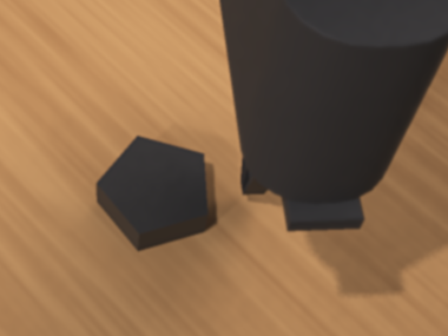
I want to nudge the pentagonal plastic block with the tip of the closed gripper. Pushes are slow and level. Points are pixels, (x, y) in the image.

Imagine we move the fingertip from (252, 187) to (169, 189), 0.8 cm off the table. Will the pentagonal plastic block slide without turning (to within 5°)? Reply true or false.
true
